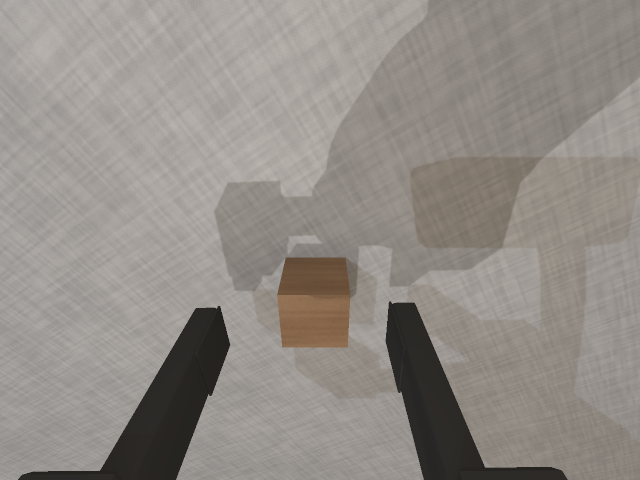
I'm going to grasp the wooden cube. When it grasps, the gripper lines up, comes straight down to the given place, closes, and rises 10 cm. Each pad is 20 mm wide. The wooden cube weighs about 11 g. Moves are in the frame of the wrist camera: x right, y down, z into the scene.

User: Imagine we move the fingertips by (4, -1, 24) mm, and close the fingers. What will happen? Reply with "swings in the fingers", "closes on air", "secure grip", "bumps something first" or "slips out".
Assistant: secure grip

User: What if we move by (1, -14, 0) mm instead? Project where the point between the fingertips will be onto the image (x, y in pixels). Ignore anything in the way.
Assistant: (308, 288)

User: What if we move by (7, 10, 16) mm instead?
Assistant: (324, 336)

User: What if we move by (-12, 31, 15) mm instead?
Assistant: (279, 386)

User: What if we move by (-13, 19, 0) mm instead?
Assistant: (270, 372)

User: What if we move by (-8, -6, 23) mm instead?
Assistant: (291, 295)

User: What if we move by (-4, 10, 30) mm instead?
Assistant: (299, 326)

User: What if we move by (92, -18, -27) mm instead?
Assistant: (620, 288)

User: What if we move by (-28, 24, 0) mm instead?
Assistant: (233, 387)
